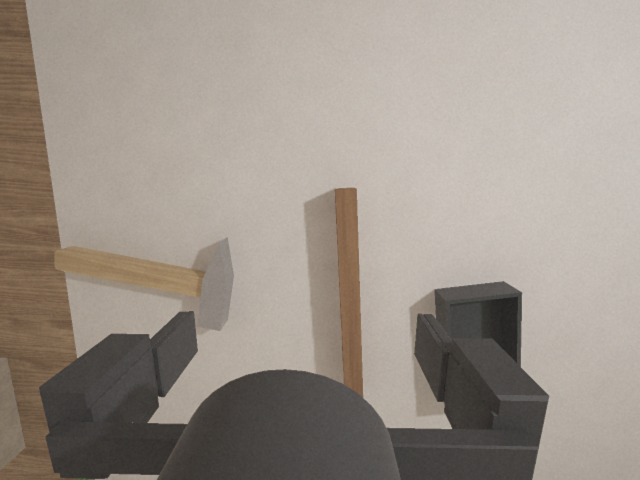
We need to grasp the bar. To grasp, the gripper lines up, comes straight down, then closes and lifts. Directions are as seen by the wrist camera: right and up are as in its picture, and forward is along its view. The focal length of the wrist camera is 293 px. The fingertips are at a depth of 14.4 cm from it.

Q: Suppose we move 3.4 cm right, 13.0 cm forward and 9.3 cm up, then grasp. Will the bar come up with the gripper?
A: Yes.

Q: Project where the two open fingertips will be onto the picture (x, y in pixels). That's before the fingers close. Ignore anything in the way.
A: [291, 189] and [406, 190]

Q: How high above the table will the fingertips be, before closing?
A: 2.0 cm

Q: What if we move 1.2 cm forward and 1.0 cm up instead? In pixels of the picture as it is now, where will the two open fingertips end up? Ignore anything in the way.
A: [205, 306] and [408, 308]

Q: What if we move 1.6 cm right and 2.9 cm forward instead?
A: [243, 316] and [426, 318]

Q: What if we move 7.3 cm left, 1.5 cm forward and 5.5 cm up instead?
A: [74, 222] and [270, 223]

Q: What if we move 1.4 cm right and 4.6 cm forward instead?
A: [247, 309] and [413, 311]
